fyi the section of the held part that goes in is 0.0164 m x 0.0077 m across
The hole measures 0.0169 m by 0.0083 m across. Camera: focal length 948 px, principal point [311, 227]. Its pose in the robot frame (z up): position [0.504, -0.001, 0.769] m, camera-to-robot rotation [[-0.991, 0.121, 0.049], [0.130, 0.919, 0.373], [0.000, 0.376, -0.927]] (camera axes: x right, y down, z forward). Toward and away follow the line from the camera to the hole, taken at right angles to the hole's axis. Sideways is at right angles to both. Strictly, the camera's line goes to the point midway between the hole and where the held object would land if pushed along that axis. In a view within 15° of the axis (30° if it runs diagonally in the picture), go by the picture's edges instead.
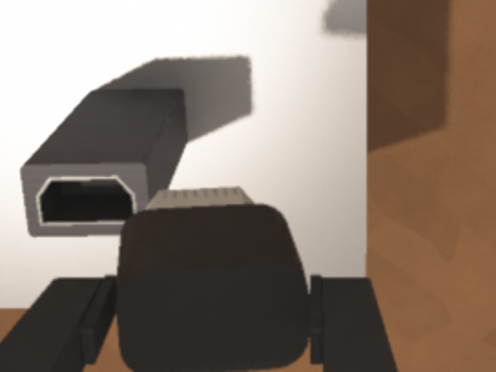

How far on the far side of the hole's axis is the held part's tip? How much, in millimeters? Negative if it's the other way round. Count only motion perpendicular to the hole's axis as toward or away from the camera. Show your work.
Leading end at [200, 213], hole at [86, 200]
Gap along the axis ≈ 32.6 mm
Pushed straight in, it lands at [220, 146]
Its miss has a component of 107.2 px closer to the camera
Scale that way ≈ 5.23 px/mm
Offset = 107.2 / 5.23 = 20.5 mm
=> -20.5
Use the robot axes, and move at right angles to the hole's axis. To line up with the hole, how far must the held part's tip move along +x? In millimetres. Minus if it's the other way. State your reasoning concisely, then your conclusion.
Move right ≈ -17.2 mm, along [-0.82, 0.57, 0.00]
Move farther from the camera ≈ 20.5 mm, along [0.57, 0.82, 0.00]
x: -17.2 × -0.82 + 20.5 × 0.57 = 25.8 mm
=> 25.8
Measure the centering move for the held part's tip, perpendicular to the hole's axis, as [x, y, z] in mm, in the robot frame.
[25.9, 7.0, 0.0]
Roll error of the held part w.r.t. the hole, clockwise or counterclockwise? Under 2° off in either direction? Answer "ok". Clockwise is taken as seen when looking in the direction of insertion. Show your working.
Across its leading end, its midline runs from [143, 216] to [257, 209]
Matched to the hole, that would run from [143, 217] to [257, 208]
So it's rolled about 1° clockwise
=> ok
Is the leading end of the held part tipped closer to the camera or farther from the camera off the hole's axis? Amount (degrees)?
Farther, 5°
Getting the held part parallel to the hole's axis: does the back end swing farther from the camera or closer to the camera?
Farther
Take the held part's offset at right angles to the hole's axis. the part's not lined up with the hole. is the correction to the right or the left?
to the left
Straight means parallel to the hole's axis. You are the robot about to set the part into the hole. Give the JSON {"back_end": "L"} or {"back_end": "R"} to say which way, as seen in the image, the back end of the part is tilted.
{"back_end": "R"}
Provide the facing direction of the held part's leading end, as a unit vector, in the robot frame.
[0.15, -0.01, -0.99]
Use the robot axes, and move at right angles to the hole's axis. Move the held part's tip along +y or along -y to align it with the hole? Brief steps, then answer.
Move right ≈ -17.2 mm, along [-0.82, 0.57, 0.00]
Move farther from the camera ≈ 20.5 mm, along [0.57, 0.82, 0.00]
y: -17.2 × 0.57 + 20.5 × 0.82 = 7.0 mm
=> +y
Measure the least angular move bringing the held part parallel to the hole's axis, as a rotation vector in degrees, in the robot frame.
[0, 9, 0]
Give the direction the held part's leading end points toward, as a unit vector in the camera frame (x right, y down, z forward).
[-0.15, -0.36, 0.92]
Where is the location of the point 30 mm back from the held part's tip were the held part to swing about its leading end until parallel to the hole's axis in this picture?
[172, 306]
